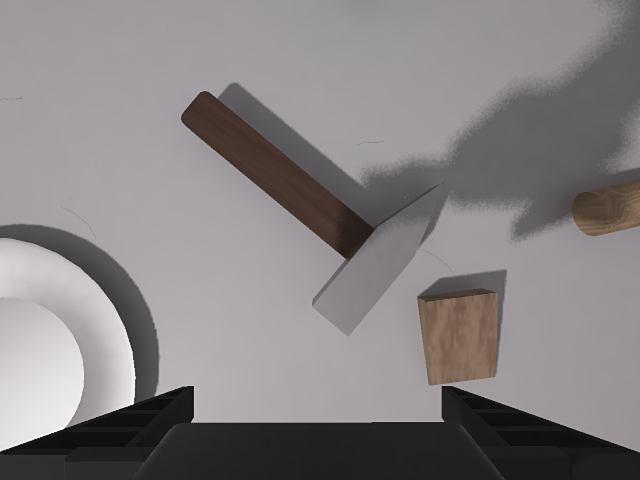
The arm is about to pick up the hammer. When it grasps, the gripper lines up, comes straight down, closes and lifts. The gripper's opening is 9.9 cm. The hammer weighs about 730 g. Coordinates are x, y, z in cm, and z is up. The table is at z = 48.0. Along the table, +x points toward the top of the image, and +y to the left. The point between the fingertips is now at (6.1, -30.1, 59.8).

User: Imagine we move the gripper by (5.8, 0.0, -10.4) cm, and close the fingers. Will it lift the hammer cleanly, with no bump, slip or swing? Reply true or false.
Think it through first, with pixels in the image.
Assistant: Open fingertips: (246, 251) and (389, 251)
Their height above the table: 1.4 cm
Way in: a finger hits the hammer at (398, 261).
Answer: false

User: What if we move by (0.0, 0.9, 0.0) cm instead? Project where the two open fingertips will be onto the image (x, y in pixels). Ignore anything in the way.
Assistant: (171, 402) and (419, 401)

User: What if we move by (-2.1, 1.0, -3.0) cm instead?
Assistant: (194, 418) and (400, 417)
